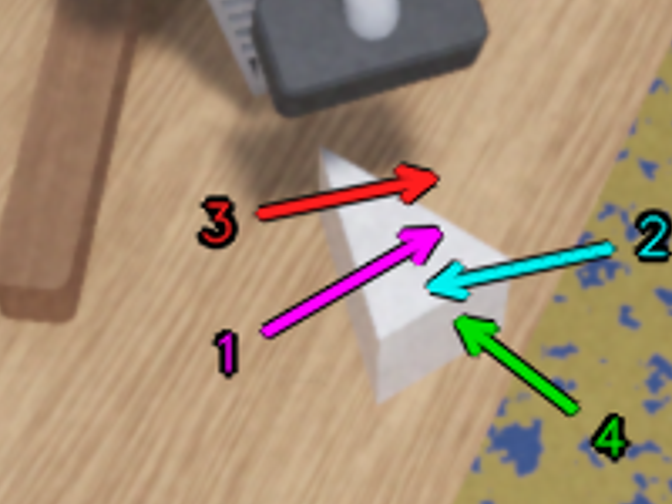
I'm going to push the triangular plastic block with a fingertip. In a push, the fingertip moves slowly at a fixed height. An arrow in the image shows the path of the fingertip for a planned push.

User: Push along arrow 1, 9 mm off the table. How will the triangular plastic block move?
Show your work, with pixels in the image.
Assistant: The push goes from (267, 331) to (434, 233).
In the image, it goes mostly right.
The center of mass is at (400, 282). Projected to the push's height, it's at (399, 301).
The push's line passes above the center of mass.
Pushing right, above the center of mass, turns it clockwise.
Answer: It slides, and turns clockwise by about 50° (seen from above).
